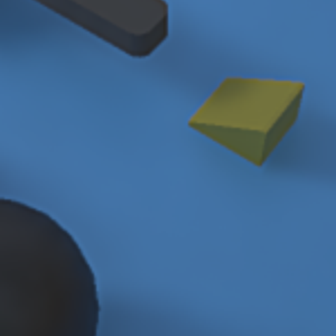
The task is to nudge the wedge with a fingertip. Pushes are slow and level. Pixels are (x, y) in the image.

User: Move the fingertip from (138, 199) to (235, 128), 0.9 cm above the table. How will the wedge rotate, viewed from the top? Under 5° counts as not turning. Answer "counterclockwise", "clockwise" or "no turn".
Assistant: no turn

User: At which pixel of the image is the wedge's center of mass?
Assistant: (253, 116)

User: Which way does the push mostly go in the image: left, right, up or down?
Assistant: right
